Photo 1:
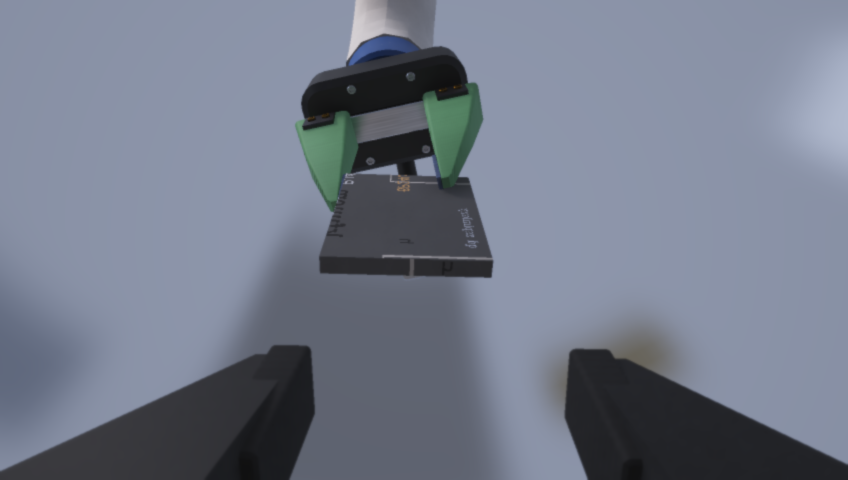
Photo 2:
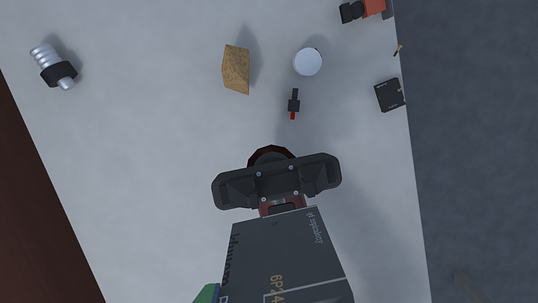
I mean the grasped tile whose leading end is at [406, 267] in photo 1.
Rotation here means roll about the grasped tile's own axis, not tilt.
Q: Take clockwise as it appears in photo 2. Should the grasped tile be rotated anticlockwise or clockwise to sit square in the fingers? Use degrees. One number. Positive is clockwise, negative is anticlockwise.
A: 14
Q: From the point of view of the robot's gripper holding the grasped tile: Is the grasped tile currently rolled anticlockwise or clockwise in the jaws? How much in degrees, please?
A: Anticlockwise, 14°
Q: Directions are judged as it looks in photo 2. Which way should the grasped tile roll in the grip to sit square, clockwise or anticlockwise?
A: Clockwise
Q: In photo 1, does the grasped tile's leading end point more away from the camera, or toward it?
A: Toward
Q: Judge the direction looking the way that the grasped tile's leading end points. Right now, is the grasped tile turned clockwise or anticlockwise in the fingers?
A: Anticlockwise
